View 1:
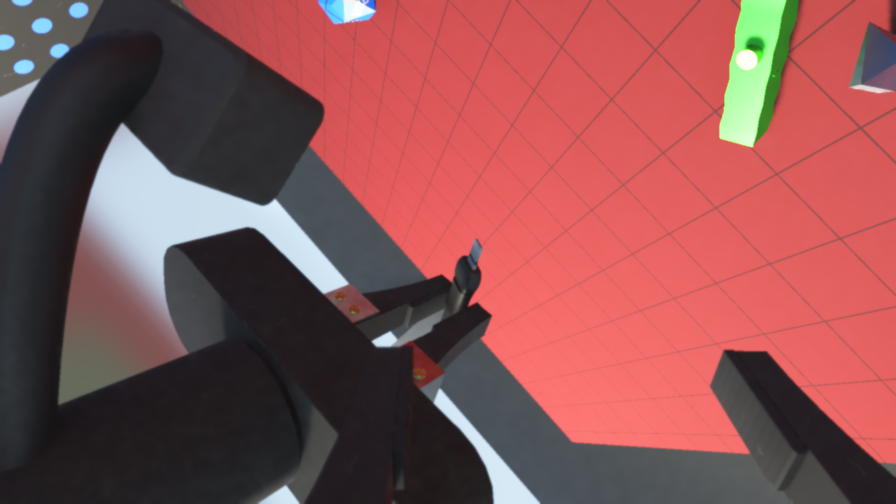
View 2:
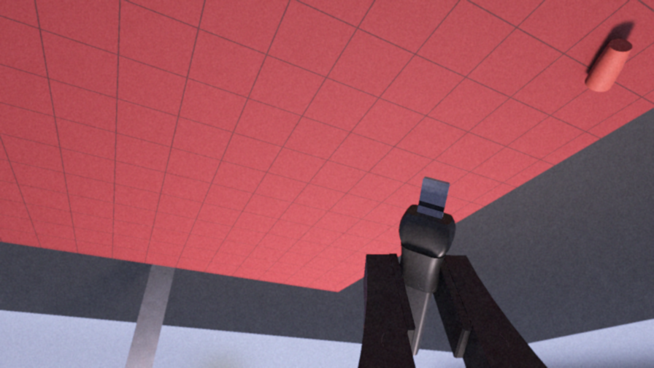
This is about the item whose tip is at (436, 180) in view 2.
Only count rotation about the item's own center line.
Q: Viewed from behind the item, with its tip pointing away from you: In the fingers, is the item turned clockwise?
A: No
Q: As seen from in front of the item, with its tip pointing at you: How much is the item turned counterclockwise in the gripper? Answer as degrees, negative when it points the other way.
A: -29
